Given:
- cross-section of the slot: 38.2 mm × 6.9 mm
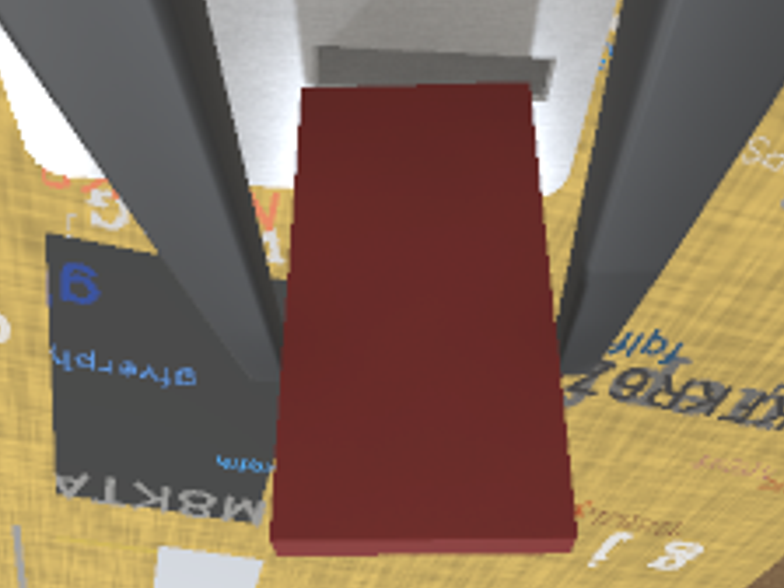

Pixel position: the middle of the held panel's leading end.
(415, 98)

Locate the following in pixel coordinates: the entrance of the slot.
(433, 74)

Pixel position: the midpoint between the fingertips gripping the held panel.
(419, 364)

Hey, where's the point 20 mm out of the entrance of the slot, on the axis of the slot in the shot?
(434, 153)

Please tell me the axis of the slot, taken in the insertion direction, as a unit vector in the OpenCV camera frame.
[0.02, -0.81, 0.58]

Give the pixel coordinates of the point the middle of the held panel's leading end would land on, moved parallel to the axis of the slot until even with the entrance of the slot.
(415, 84)

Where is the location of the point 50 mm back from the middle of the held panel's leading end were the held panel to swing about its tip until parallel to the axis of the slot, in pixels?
(415, 331)

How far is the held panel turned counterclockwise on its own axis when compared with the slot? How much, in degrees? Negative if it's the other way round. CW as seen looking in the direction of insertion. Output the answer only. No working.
5

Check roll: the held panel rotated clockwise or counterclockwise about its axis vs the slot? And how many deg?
Counterclockwise, 5 degrees

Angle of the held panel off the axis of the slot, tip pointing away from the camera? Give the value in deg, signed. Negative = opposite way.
-7

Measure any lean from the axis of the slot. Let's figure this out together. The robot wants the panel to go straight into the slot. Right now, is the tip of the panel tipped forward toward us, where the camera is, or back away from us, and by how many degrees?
Forward toward us, 7 degrees.

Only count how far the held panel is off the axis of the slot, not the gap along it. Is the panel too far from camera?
Yes

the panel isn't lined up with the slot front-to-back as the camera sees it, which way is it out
back, away from the camera

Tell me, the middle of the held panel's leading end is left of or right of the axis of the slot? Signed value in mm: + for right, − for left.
-3.0

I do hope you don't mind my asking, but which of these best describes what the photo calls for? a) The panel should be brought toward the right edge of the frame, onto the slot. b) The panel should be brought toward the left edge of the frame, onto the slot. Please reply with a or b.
a

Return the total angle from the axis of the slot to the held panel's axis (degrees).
7 degrees
